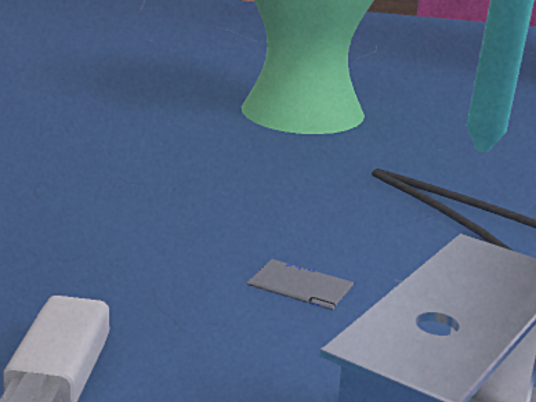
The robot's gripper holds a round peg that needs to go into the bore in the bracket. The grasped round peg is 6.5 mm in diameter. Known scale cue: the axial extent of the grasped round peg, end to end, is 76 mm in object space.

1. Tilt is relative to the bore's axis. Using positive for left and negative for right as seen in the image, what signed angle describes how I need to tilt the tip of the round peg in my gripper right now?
-2°
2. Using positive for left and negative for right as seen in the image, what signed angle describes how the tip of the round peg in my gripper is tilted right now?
2°
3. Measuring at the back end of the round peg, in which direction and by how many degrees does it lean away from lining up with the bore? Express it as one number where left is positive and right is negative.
-2°
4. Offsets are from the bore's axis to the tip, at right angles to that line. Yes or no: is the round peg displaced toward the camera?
Yes
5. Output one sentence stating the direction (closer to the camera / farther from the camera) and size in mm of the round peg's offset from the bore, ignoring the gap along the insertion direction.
The round peg is 7 mm closer to the camera.
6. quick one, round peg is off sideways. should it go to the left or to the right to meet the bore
to the left
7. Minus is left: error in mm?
3 mm
